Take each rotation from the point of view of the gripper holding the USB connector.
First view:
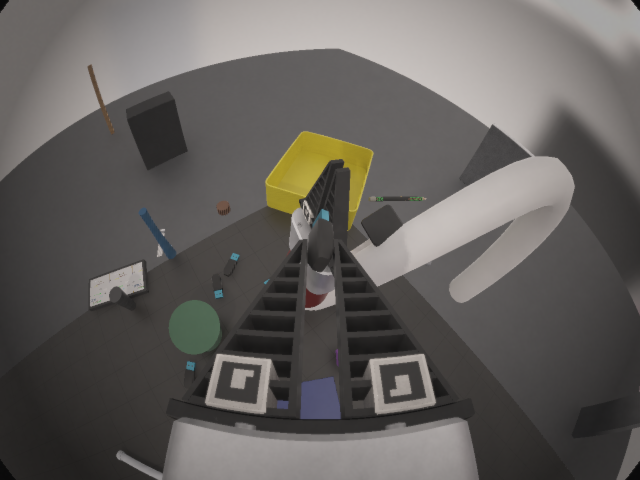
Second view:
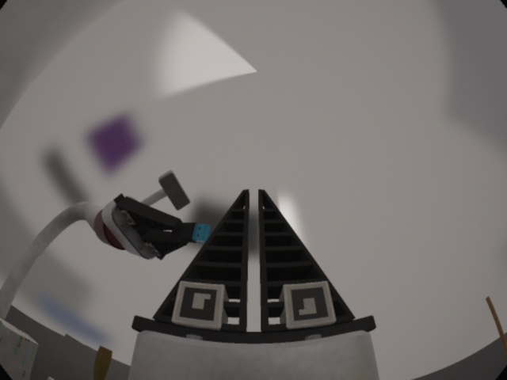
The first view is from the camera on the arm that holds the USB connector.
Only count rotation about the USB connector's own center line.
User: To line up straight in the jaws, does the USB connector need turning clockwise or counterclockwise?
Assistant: Counterclockwise
